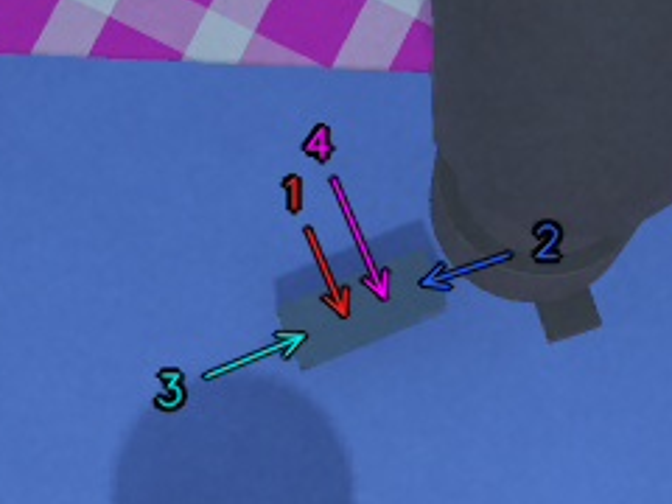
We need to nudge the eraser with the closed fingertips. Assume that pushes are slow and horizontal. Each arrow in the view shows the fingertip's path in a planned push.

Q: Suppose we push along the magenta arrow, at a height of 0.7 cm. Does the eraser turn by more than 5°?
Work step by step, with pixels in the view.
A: The push goes from [333, 179] to [383, 296].
In the view, it goes mostly down.
The center of mass is at [361, 309].
The push's line passes right of the center of mass.
Pushing down, right of the center of mass, turns it clockwise.
Answer: Yes
